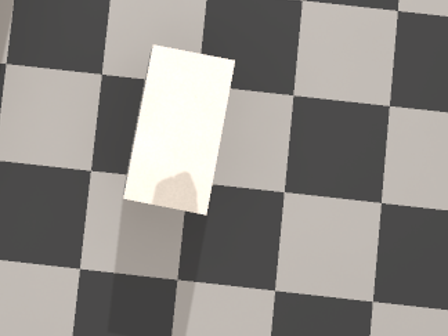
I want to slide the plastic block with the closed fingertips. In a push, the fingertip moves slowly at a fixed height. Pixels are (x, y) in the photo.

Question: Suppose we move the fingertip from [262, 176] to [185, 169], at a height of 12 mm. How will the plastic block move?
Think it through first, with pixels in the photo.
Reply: In the photo, it goes mostly left.
The center of mass is at [176, 128].
The push's line passes below the center of mass.
Pushing left, below the center of mass, turns it clockwise.
Answer: It slides, and turns clockwise by about 30° (seen from above).
